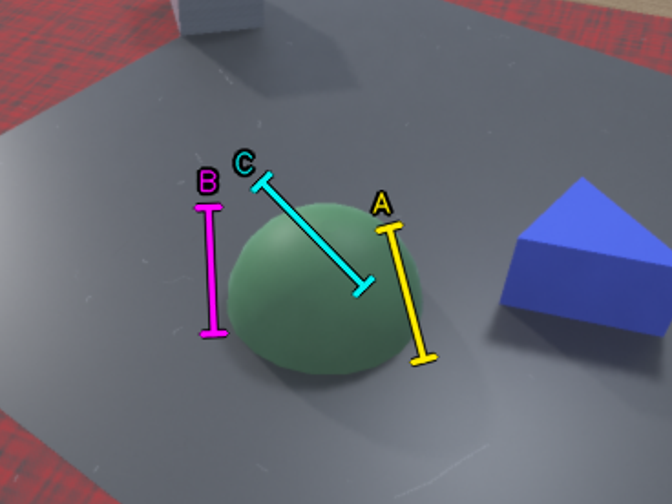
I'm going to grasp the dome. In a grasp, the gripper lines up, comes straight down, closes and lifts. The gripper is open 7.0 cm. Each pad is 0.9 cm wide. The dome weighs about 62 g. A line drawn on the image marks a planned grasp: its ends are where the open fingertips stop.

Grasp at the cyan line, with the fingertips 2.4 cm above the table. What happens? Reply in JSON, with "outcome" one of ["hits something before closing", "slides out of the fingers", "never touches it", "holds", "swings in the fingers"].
{"outcome": "hits something before closing"}
